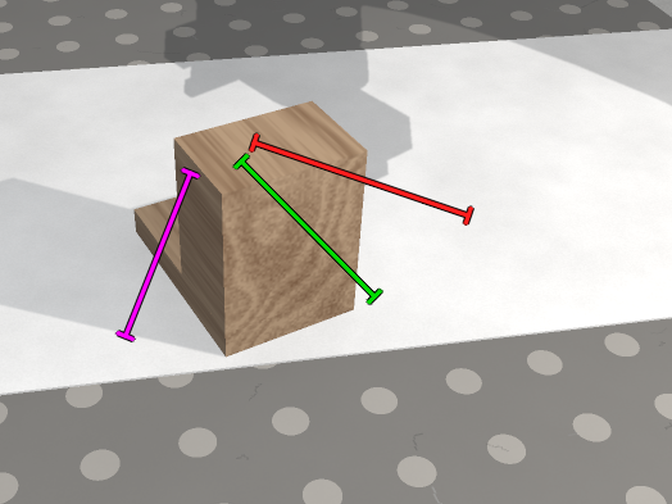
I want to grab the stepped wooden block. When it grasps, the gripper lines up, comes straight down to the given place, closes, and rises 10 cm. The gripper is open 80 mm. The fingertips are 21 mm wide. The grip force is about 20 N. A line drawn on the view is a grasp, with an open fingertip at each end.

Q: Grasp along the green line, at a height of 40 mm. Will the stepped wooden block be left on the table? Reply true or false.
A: false
